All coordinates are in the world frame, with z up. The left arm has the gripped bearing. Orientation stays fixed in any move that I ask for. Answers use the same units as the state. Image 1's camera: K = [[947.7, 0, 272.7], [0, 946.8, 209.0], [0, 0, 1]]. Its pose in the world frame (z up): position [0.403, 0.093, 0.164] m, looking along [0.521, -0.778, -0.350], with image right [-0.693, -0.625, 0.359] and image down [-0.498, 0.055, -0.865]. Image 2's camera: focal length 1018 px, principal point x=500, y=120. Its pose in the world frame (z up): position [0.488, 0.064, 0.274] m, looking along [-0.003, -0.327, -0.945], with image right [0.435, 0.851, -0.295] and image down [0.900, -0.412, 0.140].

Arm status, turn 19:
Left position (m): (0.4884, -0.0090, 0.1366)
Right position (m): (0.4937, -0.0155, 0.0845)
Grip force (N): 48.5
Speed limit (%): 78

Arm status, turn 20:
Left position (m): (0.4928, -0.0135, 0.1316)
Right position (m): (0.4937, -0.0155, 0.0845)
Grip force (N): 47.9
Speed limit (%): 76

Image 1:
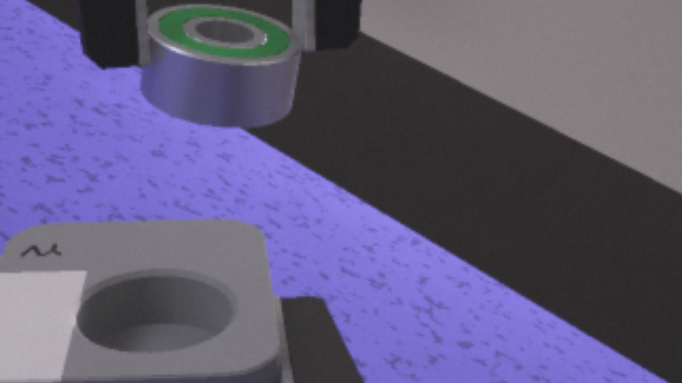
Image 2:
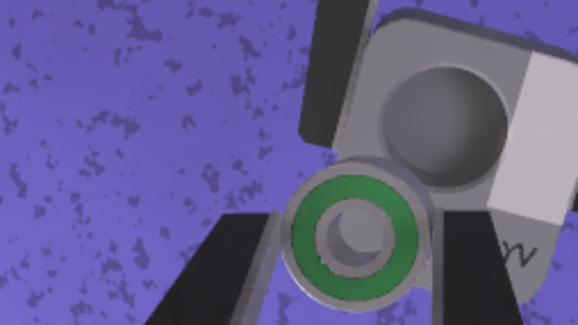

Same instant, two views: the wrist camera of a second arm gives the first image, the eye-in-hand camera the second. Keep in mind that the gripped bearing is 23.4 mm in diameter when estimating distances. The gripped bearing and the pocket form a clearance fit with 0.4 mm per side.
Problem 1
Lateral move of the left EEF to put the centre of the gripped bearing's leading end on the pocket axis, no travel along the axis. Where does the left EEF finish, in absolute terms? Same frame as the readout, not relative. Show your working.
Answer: Now at (0.4928, -0.0135, 0.1316)
Move by (-0.0018, 0.0150, -0.0038)
x: 0.4928 - 0.0018 = 0.4910
y: -0.0135 + 0.0150 = 0.0015
z: 0.1316 - 0.0038 = 0.1278
So: (0.4910, 0.0015, 0.1278)
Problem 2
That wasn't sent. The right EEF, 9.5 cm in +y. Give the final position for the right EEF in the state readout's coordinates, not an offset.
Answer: (0.4937, 0.0795, 0.0845)
